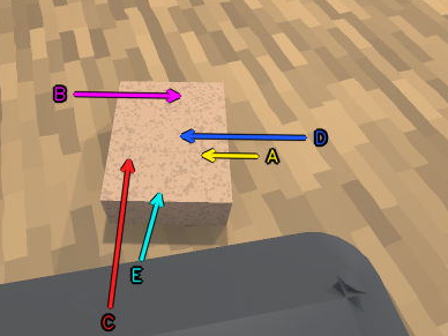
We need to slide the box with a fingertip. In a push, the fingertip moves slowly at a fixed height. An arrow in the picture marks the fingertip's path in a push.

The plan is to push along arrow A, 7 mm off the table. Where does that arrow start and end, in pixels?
From [256, 156] to [204, 155]

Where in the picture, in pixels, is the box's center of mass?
[169, 148]

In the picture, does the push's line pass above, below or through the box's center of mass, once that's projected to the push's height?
Through it

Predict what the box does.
It slides along with almost no turn.
